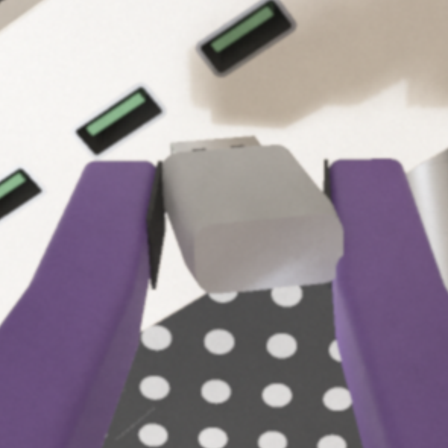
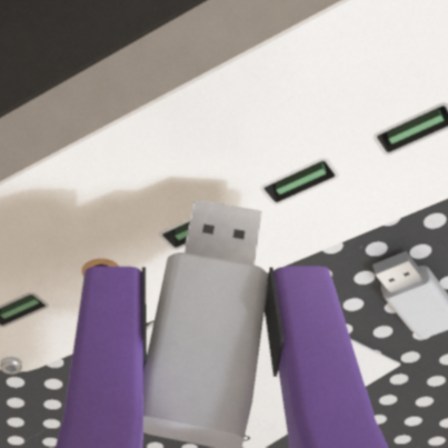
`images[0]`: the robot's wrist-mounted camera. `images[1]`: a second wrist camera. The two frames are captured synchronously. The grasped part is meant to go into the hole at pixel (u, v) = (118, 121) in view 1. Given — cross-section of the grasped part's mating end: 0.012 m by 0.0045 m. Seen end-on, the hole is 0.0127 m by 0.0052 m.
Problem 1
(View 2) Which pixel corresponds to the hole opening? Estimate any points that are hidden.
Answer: (299, 181)

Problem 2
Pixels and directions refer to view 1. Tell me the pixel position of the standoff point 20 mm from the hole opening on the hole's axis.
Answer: (100, 188)

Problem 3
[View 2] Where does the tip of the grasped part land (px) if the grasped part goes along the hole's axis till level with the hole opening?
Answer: (223, 177)

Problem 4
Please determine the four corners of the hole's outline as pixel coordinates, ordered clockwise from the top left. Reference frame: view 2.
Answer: (262, 187), (324, 159), (336, 176), (275, 203)

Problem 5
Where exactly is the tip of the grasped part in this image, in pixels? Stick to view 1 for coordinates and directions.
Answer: (213, 153)

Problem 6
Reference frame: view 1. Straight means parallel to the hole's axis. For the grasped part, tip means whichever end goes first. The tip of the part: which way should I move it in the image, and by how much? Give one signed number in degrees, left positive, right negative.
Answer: -9°

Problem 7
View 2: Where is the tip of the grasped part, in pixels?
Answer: (227, 211)

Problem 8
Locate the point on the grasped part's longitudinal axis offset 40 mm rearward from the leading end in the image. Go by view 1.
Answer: (269, 253)

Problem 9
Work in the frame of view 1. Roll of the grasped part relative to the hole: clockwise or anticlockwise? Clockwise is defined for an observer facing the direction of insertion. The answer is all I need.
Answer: Clockwise

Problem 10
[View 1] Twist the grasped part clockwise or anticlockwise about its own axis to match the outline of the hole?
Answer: Anticlockwise

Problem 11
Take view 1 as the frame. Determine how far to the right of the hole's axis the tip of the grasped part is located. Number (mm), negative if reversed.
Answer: 13.9

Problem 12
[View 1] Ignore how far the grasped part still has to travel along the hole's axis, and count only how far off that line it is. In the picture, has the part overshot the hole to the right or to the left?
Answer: It has overshot to the right.

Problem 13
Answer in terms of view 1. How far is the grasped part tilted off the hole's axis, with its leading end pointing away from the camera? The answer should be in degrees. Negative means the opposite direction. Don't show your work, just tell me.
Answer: 14

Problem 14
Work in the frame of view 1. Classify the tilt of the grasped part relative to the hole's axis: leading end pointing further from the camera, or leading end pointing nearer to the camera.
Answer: Further

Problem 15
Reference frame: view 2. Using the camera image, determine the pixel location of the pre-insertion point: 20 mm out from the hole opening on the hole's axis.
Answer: (316, 265)

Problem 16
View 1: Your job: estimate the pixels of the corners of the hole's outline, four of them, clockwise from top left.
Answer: (73, 131), (142, 84), (164, 111), (96, 157)

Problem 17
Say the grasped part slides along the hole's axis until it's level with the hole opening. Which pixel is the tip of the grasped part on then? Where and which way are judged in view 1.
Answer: (216, 127)

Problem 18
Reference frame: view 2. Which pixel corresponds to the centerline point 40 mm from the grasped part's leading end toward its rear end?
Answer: (189, 432)

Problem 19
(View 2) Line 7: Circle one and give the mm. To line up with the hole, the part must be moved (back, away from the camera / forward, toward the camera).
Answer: Back, away from the camera, 3.9 mm

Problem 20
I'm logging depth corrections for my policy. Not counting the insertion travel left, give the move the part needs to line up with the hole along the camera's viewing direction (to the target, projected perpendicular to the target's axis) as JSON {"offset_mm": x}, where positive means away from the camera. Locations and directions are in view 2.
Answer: {"offset_mm": 3.9}

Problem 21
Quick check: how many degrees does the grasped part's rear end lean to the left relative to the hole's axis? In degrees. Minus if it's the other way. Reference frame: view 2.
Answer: 14

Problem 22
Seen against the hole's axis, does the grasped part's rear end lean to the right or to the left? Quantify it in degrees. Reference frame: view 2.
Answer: Left, 14°
